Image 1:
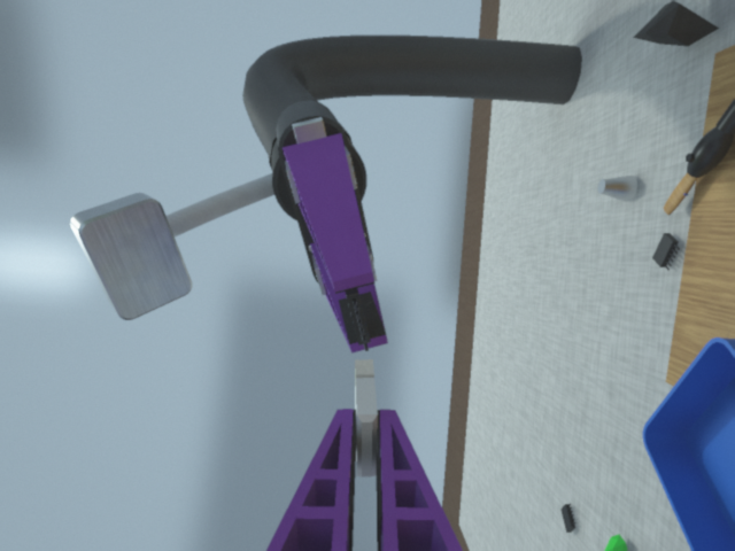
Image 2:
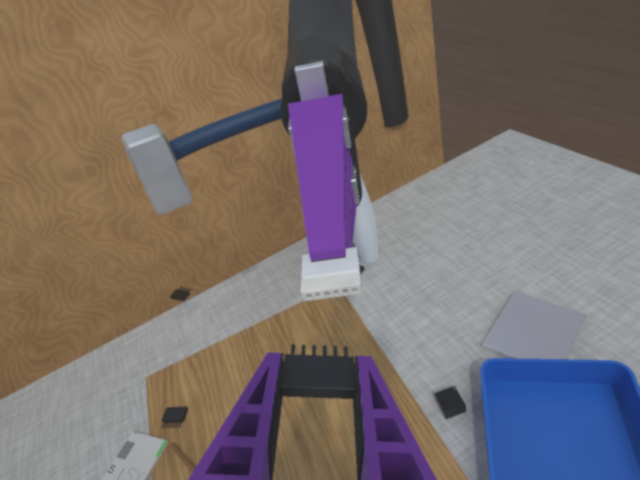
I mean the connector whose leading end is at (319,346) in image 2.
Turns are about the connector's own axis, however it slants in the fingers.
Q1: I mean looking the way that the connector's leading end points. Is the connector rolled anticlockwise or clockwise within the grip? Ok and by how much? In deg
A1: 0.0°

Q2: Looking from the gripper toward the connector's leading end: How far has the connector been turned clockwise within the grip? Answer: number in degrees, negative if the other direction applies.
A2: 0.0
